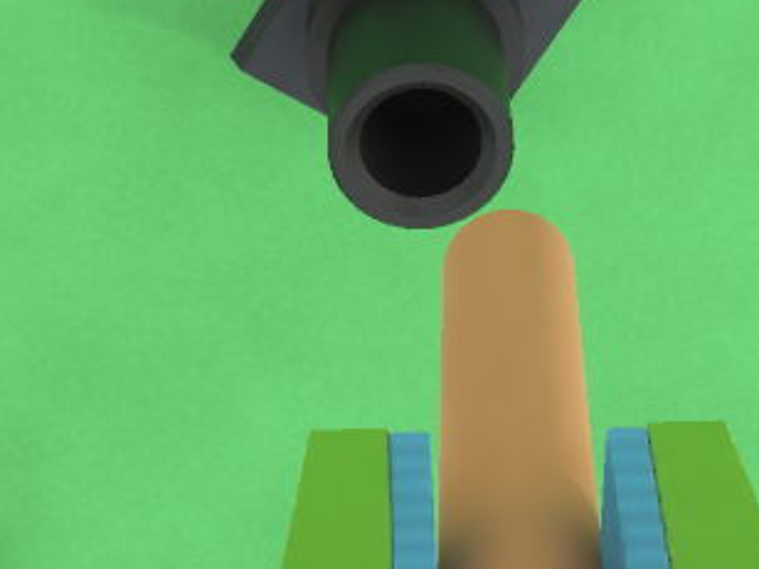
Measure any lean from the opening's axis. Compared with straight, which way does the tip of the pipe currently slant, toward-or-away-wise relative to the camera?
Away from the camera

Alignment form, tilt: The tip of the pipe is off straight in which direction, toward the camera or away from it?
The tip is off straight by 9° away from the camera.

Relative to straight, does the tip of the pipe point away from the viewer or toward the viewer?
away

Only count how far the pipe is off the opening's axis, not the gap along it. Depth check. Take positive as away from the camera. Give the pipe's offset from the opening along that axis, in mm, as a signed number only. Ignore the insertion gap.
-1.7

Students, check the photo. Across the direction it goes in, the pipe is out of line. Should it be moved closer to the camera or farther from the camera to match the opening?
Farther

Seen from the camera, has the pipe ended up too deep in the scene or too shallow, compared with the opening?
Too shallow

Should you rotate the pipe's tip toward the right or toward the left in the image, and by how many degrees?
Toward the left, 2°

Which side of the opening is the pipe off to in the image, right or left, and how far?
Right, 6.2 mm

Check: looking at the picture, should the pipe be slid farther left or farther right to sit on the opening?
Farther left
